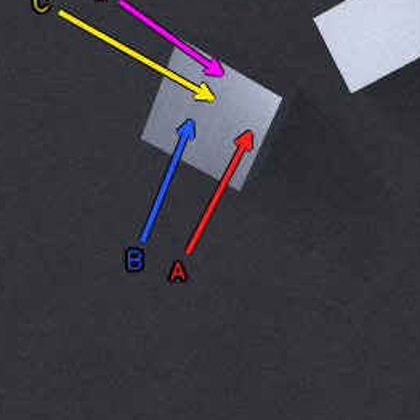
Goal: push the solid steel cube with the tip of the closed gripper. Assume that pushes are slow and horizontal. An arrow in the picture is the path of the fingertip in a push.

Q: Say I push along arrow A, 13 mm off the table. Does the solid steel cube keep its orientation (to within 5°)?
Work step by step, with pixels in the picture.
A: The push goes from (188, 251) to (249, 133).
In the picture, it goes mostly up.
The center of mass is at (224, 110). Projected to the push's height, it's at (228, 108).
The push's line passes right of the center of mass.
Pushing up, right of the center of mass, turns it counterclockwise.
Answer: No.
